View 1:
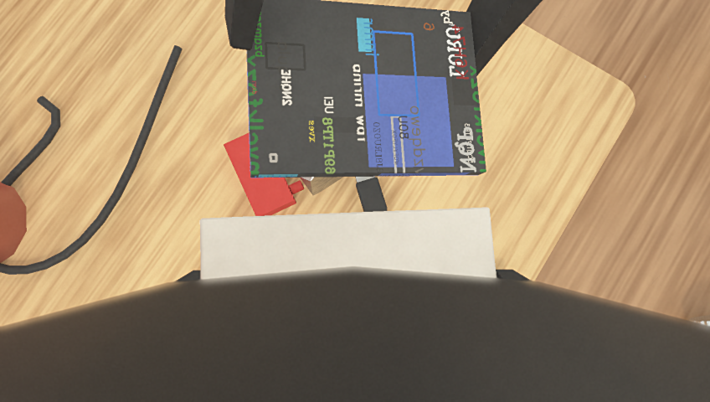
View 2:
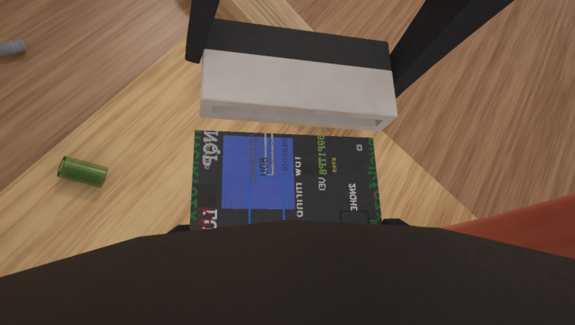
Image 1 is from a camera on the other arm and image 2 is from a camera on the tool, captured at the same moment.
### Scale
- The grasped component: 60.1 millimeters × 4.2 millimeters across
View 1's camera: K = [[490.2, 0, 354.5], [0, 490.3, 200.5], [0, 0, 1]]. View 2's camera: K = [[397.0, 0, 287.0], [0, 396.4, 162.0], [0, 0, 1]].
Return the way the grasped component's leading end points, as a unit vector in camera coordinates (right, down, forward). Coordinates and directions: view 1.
[0.06, 0.99, -0.14]
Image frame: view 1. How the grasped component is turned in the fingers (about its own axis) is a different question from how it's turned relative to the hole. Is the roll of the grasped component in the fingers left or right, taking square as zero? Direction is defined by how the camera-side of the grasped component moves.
Left
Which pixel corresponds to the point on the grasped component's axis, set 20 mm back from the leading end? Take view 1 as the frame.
(368, 98)
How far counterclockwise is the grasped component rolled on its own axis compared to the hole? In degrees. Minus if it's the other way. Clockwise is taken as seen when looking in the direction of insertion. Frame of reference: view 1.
+4
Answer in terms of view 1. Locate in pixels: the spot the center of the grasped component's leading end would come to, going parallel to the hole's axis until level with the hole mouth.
(376, 212)
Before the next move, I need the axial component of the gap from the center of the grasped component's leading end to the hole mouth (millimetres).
10
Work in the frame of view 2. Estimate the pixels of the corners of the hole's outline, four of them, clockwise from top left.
(212, 105), (383, 120), (376, 127), (211, 113)
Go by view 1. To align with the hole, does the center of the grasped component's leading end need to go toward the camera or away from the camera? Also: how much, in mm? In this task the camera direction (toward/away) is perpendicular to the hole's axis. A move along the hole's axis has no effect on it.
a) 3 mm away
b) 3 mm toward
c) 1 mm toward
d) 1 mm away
a
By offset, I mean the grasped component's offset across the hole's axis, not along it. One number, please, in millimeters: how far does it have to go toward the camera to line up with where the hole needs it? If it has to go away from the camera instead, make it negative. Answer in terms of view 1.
-3 mm
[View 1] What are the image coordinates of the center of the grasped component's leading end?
(373, 174)
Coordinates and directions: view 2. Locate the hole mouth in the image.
(300, 117)
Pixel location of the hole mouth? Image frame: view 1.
(348, 215)
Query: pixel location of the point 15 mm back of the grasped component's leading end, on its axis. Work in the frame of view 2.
(287, 178)
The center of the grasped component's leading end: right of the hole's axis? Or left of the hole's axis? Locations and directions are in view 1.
Right
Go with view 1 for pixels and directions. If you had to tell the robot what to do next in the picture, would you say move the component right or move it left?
I'd say move it left.
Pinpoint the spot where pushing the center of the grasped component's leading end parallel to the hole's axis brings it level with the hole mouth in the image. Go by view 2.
(285, 110)
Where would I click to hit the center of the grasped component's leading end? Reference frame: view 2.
(286, 136)
